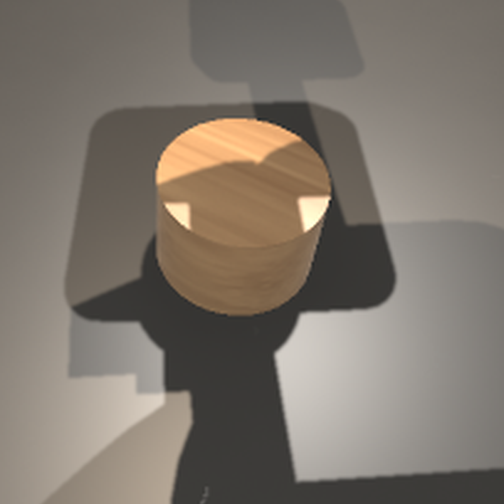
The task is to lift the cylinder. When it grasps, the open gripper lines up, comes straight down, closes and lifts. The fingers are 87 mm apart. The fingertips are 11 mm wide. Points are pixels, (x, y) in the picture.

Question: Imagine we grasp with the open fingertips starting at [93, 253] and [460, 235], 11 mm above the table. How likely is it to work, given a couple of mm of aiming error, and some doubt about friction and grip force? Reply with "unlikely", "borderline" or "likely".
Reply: likely
